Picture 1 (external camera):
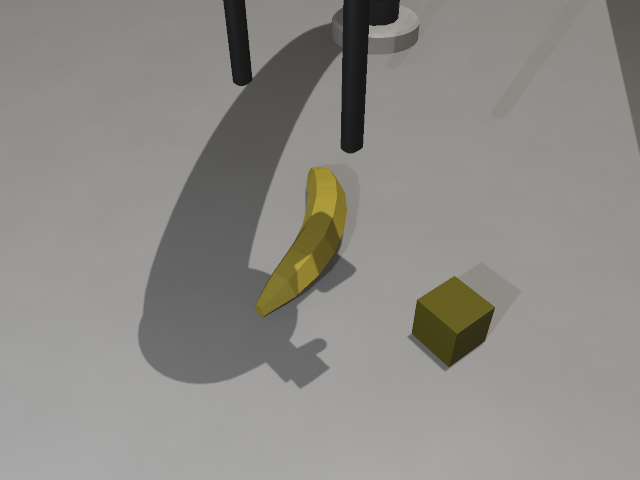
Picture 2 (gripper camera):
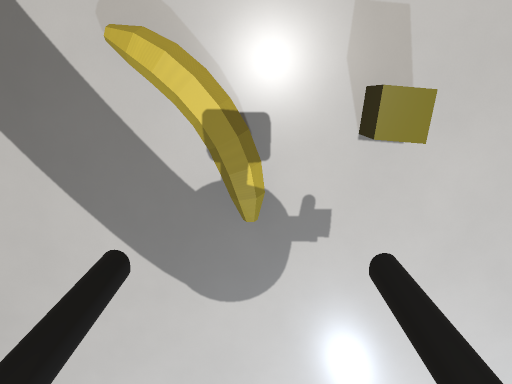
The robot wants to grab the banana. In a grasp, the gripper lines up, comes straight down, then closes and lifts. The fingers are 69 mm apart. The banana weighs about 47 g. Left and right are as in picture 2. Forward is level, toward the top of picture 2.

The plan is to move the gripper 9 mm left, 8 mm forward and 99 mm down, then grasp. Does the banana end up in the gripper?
No.
